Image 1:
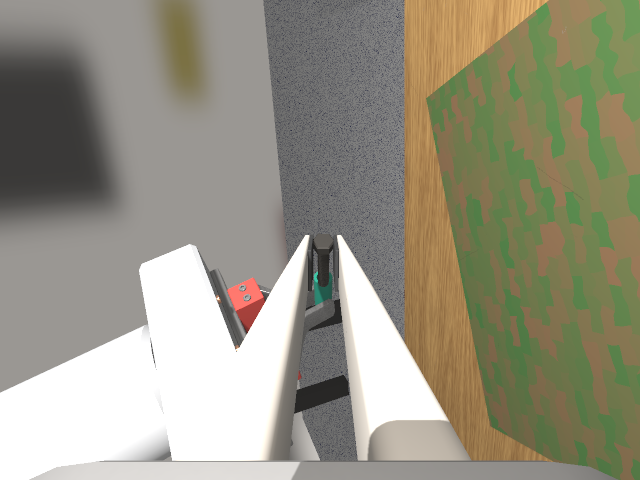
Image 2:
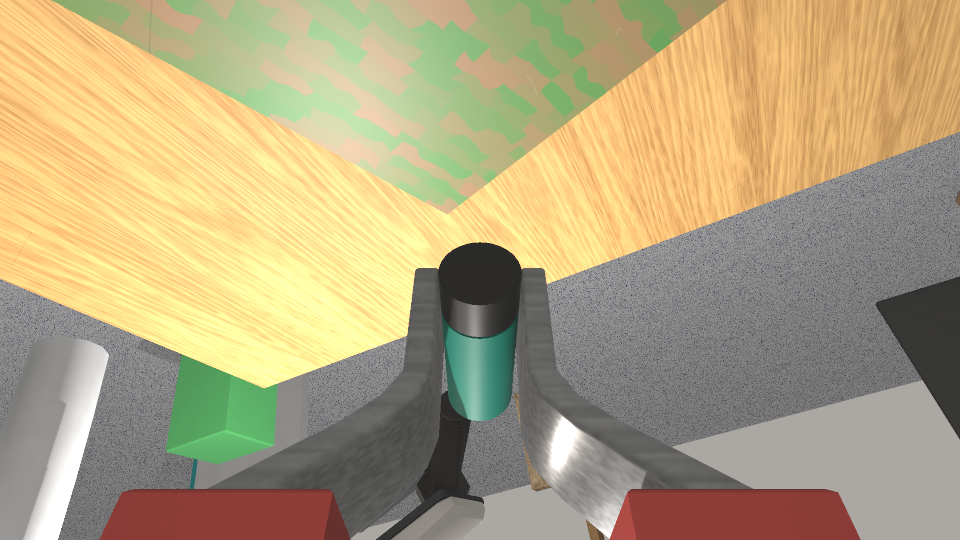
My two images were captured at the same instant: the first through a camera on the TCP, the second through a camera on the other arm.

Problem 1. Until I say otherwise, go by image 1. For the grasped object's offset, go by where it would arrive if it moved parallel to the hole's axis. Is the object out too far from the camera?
No

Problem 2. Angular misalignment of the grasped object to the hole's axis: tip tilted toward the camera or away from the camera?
away

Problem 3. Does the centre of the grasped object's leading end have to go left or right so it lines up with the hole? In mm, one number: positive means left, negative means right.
0.1
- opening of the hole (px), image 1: [323, 277]
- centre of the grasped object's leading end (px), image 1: [323, 282]
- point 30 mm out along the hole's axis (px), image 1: [322, 237]
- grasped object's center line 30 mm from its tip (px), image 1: [323, 248]
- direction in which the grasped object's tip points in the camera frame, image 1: [0.00, 0.66, 0.75]
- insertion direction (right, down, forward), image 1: [0.01, 0.75, 0.66]
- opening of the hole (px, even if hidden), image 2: [479, 391]
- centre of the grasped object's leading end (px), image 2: [455, 403]
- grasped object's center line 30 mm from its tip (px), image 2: [443, 483]
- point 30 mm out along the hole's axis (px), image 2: [479, 465]
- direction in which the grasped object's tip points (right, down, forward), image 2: [0.11, -0.70, -0.71]
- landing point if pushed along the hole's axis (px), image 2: [455, 402]
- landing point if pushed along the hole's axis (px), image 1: [323, 283]

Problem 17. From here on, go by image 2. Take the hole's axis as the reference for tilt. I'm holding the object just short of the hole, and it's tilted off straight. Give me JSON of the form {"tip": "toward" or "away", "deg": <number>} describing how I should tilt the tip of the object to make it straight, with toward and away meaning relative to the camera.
{"tip": "toward", "deg": 2.7}
